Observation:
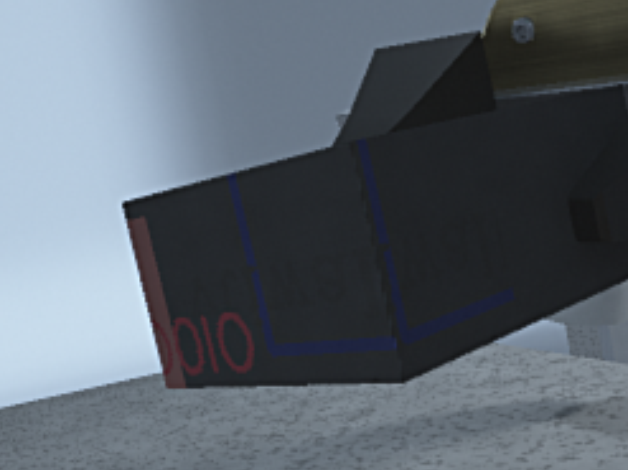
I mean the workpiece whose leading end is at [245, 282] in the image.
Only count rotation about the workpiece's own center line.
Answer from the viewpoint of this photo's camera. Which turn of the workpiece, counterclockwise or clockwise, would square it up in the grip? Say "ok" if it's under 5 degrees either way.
Clockwise
